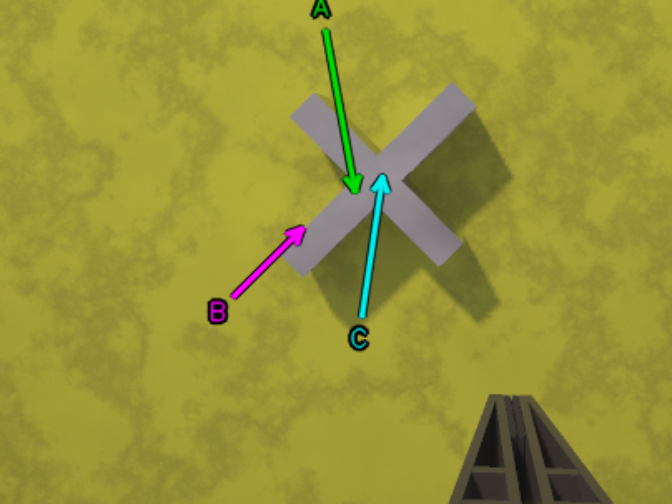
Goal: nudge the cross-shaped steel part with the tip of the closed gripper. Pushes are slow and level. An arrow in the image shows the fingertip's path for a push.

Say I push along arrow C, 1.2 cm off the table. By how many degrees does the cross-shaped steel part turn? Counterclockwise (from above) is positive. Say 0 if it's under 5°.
0
